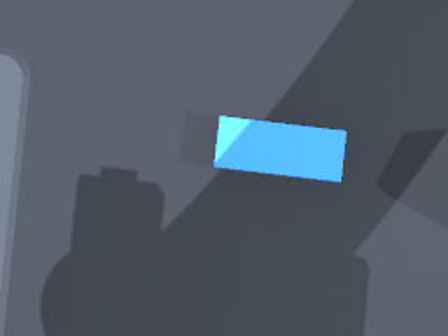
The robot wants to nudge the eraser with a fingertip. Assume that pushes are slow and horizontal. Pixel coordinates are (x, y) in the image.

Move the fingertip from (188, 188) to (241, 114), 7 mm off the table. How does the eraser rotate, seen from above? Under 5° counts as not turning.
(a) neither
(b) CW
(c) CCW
b
